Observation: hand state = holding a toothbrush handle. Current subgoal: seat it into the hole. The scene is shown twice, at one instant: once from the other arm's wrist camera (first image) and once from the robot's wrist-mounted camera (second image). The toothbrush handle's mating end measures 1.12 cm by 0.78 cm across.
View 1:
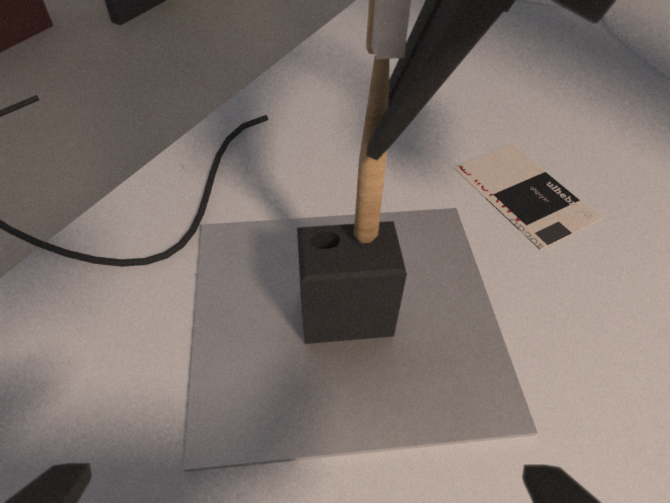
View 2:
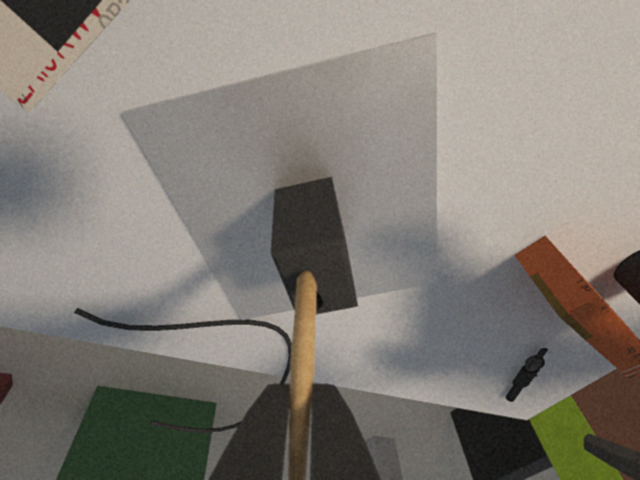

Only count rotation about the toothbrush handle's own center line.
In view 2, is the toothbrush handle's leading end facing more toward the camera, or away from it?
Away

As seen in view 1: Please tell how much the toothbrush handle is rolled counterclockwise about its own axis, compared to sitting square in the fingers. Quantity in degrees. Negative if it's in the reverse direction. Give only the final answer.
15
